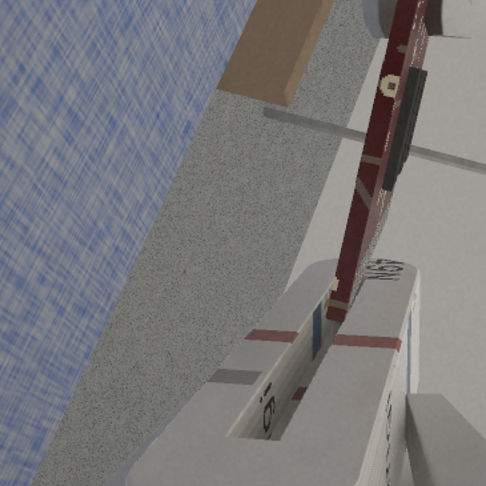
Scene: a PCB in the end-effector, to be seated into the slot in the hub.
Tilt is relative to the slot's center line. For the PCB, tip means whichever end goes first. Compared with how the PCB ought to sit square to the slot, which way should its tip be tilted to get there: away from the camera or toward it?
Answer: Toward it
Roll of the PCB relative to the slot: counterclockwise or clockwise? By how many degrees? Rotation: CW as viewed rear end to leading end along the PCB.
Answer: Counterclockwise, 2 deg
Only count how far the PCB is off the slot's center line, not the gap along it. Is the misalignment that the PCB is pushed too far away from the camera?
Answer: Yes
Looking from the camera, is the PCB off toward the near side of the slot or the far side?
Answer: Far side
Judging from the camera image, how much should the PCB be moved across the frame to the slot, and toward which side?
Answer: 5 mm toward the left
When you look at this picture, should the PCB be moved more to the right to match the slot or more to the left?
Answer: left
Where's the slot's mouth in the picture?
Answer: x=318, y=331
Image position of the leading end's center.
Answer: x=364, y=256
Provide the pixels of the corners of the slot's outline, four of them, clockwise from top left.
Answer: x=339, y=272, x=367, y=274, x=278, y=439, x=227, y=435
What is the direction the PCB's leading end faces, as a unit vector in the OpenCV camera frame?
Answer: [-0.22, 0.97, 0.11]
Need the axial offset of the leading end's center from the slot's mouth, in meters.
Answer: 0.007 m
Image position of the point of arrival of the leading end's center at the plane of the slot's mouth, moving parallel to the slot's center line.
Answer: x=363, y=313
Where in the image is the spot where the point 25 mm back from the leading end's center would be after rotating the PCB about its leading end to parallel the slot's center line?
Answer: x=366, y=35
